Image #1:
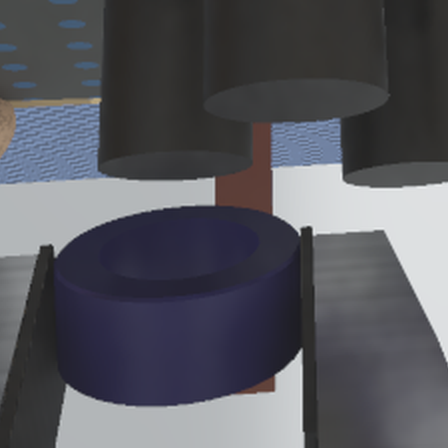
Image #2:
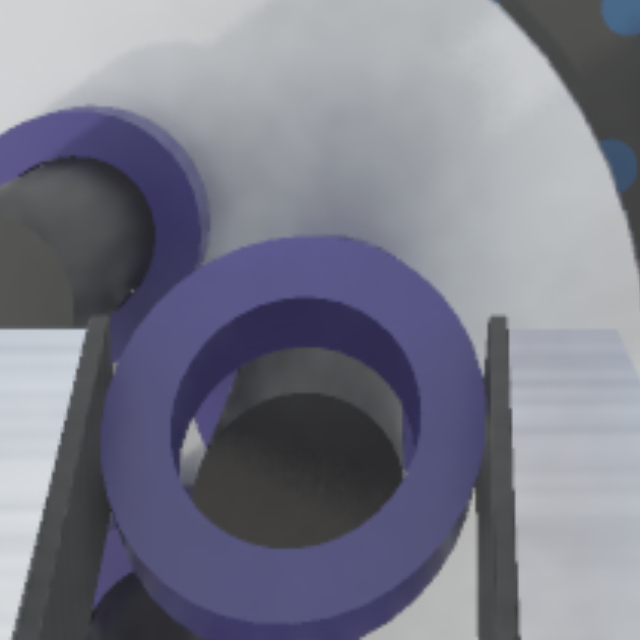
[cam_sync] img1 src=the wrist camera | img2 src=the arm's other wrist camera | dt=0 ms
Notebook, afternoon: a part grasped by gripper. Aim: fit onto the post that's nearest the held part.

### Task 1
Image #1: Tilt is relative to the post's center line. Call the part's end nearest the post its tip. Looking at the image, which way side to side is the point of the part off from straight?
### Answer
Left

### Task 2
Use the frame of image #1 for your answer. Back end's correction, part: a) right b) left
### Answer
b

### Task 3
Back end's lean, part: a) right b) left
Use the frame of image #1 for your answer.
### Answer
a

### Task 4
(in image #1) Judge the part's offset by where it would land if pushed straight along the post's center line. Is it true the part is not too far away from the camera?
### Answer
No

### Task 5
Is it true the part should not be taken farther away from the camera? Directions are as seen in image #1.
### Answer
Yes

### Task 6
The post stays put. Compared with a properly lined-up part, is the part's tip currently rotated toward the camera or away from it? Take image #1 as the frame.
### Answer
The tip is rotated 28° toward the camera.
